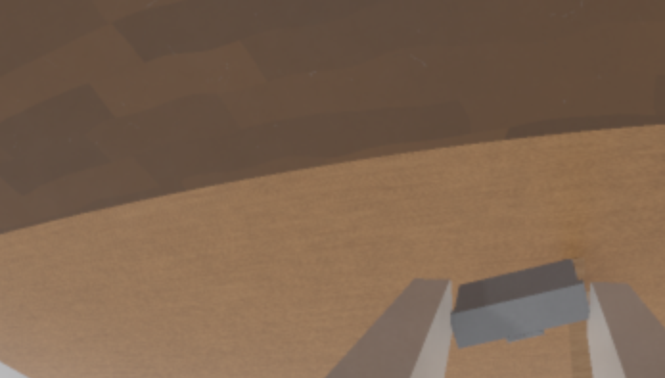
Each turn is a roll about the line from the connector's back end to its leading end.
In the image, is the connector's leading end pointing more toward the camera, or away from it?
Away
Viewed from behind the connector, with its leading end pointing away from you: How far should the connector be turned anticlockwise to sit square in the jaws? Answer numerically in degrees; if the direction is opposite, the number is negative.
-15
